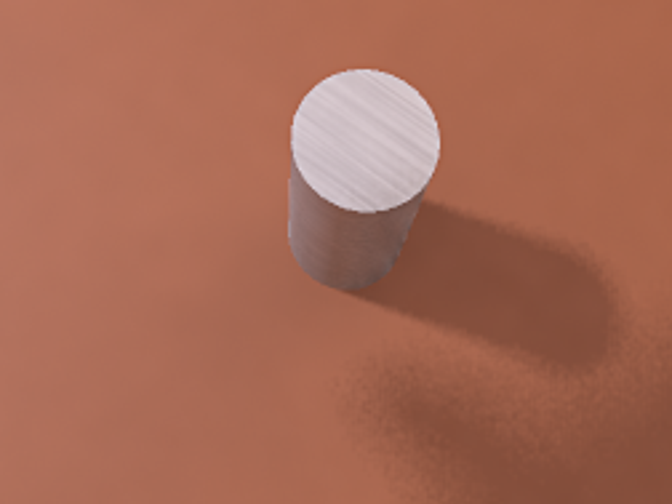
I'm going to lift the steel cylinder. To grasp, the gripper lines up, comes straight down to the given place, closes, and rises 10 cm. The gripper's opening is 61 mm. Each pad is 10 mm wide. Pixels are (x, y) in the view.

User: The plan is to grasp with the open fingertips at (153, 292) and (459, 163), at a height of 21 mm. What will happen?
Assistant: It's held firmly, and lifts cleanly.
